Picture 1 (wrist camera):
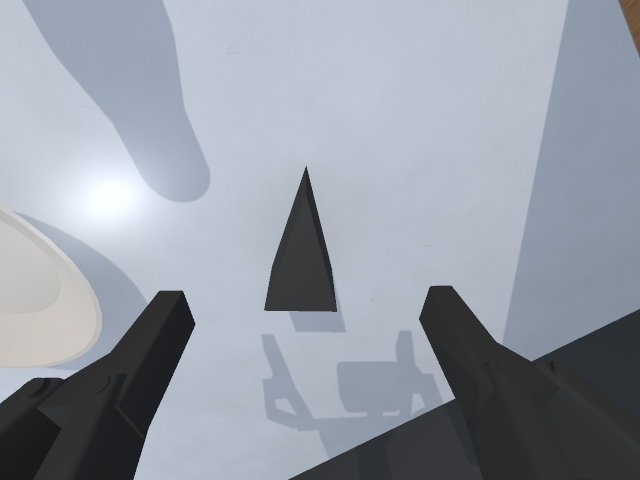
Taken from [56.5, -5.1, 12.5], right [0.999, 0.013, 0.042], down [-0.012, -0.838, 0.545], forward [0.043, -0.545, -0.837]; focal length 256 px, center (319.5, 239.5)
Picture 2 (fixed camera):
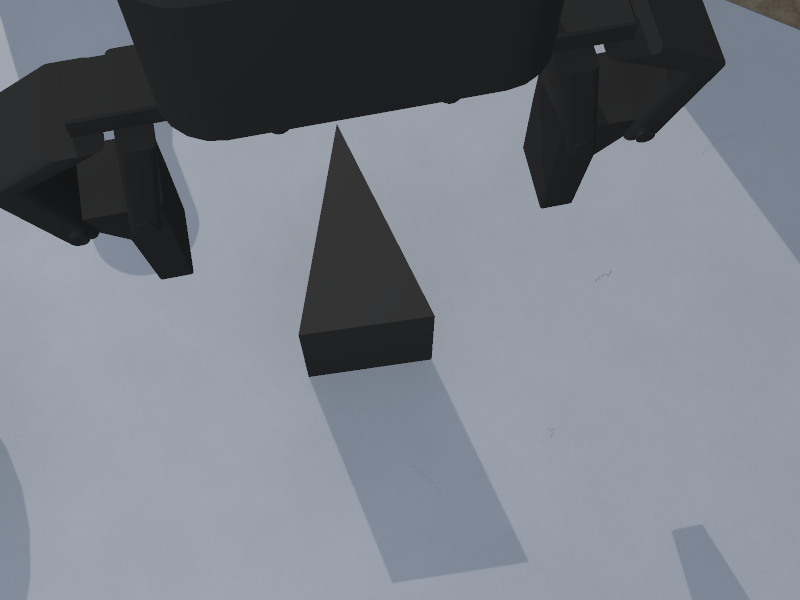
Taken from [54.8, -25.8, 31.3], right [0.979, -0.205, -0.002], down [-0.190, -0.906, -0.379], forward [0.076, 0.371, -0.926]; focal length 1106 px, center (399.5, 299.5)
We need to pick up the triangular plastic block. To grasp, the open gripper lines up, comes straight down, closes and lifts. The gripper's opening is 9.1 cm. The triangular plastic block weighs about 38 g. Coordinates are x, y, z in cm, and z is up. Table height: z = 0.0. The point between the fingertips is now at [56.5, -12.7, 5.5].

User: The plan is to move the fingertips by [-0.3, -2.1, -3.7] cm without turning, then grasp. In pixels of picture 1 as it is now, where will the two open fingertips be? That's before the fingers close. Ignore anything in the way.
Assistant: [220, 283] and [385, 281]

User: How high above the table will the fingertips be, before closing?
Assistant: 1.8 cm

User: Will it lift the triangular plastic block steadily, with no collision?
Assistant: Yes

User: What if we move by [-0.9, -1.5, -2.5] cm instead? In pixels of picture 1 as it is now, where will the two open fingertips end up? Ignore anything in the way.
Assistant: [198, 290] and [380, 287]

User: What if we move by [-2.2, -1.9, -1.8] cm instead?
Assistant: [168, 307] and [357, 303]

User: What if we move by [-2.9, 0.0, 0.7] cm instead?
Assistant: [97, 327] and [353, 321]

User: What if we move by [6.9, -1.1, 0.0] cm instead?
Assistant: [365, 323] and [573, 318]
